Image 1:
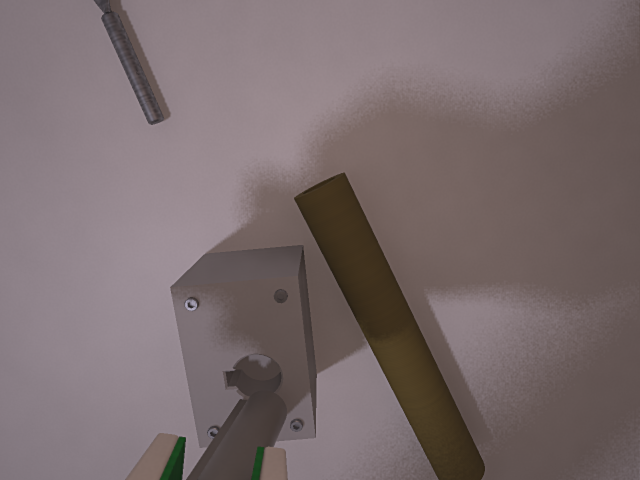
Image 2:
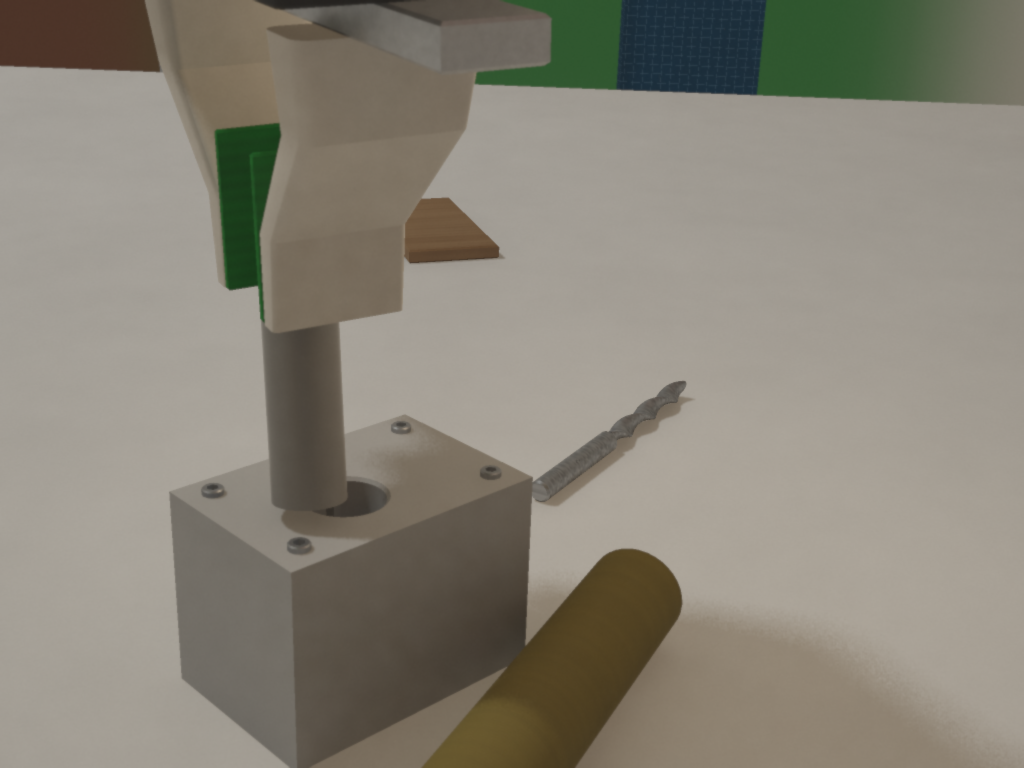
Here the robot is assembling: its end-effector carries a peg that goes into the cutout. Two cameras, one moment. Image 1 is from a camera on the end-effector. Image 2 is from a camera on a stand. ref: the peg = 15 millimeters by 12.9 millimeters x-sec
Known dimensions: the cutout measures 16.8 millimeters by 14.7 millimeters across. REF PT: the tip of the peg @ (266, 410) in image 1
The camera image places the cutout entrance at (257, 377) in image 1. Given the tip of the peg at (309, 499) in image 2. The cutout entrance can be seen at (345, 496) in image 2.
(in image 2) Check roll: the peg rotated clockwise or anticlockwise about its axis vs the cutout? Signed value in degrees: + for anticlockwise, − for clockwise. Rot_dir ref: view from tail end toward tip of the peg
-14
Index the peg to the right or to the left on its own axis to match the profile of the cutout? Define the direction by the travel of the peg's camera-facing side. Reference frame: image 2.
Right
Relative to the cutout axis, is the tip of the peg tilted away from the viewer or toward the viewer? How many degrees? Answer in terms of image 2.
Toward, 10 degrees
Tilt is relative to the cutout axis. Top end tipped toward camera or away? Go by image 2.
away
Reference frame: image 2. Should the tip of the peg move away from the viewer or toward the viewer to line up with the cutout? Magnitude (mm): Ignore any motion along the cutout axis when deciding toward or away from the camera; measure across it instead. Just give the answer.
Away, 7 mm
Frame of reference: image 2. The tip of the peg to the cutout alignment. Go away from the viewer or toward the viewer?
Away
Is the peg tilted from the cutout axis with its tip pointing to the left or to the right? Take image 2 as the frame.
Right
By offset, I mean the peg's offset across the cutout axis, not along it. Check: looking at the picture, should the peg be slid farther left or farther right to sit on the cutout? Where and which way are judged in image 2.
Farther right
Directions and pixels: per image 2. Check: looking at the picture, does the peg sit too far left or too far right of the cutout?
Too far left
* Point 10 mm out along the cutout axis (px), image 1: (252, 396)
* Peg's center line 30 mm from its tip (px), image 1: (230, 477)
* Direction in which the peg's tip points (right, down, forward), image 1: [0.15, -0.17, 0.97]
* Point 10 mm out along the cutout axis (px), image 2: (344, 444)
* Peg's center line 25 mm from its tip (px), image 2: (302, 356)
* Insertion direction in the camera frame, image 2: [-0.03, 0.92, 0.38]
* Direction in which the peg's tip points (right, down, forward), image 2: [0.02, 0.97, 0.22]
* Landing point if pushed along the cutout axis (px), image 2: (309, 516)
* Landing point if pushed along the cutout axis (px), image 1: (267, 403)
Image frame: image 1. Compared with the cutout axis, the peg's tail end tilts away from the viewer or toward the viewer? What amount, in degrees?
Toward, 1 degree
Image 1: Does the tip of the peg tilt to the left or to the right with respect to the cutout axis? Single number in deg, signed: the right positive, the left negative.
10
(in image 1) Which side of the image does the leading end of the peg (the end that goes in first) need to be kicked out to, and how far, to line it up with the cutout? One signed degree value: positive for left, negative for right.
10°
